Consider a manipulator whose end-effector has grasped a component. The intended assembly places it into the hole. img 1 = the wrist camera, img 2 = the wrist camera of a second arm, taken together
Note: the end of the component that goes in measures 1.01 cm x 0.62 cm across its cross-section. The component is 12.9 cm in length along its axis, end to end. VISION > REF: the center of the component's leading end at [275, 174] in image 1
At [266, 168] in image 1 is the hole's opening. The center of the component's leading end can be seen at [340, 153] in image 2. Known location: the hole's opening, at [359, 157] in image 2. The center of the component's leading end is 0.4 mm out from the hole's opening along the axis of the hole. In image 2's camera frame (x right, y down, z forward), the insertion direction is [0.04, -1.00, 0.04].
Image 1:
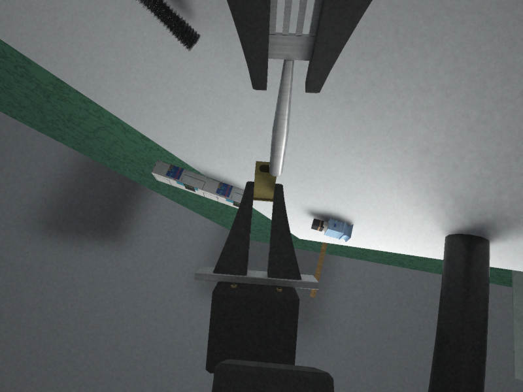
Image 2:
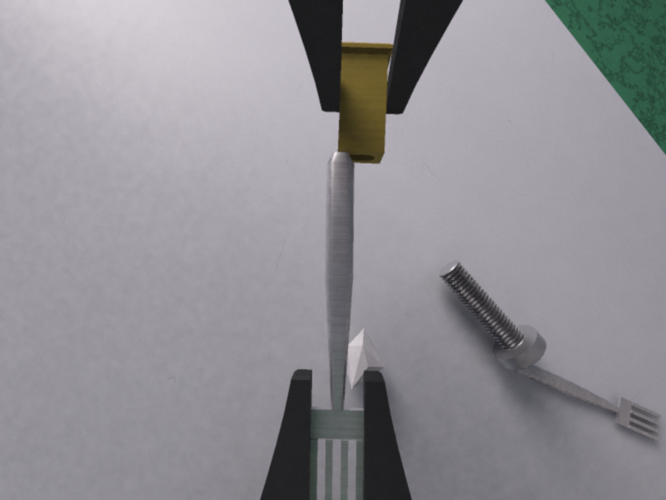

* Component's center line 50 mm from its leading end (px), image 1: [281, 126]
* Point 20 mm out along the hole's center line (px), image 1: [268, 152]
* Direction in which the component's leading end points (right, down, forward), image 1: [-0.02, 0.49, 0.87]
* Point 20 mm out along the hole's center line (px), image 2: [357, 210]
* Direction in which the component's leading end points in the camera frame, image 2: [0.01, -1.00, 0.04]
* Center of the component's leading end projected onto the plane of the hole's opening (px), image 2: [340, 152]
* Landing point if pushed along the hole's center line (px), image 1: [275, 174]
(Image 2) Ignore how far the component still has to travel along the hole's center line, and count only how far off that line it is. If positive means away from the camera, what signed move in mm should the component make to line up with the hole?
+5.2 mm
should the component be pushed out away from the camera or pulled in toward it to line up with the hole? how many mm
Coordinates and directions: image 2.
pushed out away from the camera, 5.2 mm
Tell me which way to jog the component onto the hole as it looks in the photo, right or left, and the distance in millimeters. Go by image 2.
Right, 7.2 millimeters
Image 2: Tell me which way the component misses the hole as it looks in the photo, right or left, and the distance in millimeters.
Left, 7.2 millimeters
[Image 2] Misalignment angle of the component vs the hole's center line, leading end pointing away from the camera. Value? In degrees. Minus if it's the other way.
0
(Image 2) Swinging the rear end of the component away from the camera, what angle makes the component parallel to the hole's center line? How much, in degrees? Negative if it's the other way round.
0
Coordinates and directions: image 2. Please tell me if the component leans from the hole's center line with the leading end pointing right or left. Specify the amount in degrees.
Left, 2°
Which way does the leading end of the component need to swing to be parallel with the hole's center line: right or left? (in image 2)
Right
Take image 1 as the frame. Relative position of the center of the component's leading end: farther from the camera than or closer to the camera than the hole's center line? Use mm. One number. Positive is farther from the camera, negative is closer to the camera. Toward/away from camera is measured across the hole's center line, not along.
-4.5
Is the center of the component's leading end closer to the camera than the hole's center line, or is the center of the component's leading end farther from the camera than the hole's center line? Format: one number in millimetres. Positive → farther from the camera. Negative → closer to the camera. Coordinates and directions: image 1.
-4.5
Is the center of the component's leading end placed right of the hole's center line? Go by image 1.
Yes
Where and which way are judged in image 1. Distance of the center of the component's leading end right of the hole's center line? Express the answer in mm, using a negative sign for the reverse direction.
7.6
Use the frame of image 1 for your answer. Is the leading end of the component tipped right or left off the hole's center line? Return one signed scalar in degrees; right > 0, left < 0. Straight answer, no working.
2
